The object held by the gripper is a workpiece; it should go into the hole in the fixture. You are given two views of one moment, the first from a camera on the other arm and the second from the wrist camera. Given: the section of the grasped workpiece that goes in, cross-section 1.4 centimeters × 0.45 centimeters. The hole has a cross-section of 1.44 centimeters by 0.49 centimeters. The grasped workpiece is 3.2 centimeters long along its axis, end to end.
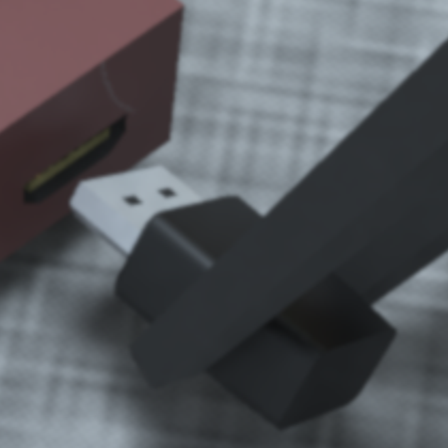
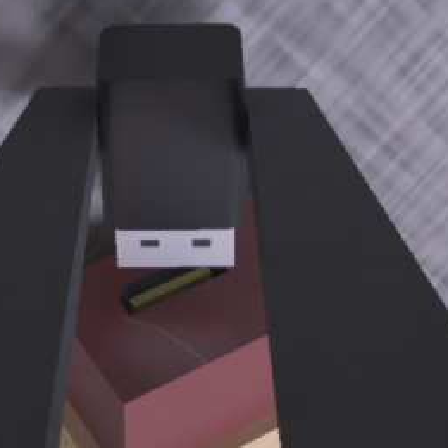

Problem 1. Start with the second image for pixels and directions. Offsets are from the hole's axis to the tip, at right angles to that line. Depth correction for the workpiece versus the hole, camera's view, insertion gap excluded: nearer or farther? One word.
farther
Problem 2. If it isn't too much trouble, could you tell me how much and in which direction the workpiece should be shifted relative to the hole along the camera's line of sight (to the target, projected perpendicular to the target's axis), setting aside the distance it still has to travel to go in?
0.9 mm away from the camera
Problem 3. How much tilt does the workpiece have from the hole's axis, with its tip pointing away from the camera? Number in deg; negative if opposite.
0.7
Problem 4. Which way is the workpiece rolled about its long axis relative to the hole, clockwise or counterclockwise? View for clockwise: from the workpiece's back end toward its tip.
clockwise
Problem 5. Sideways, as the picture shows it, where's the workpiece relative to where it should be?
Too far right
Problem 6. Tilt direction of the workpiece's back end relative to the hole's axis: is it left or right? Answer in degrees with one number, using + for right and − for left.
-1.2
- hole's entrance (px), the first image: (74, 164)
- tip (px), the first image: (111, 190)
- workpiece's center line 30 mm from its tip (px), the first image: (326, 369)
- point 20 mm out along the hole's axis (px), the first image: (209, 282)
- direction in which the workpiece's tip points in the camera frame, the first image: [-0.68, -0.64, 0.36]
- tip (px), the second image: (176, 254)
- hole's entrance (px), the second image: (170, 281)
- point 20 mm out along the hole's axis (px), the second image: (170, 161)
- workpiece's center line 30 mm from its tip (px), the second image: (170, 62)
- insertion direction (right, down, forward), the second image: [0.01, 0.82, 0.57]
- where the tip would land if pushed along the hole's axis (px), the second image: (176, 286)
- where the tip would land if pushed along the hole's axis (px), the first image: (74, 158)
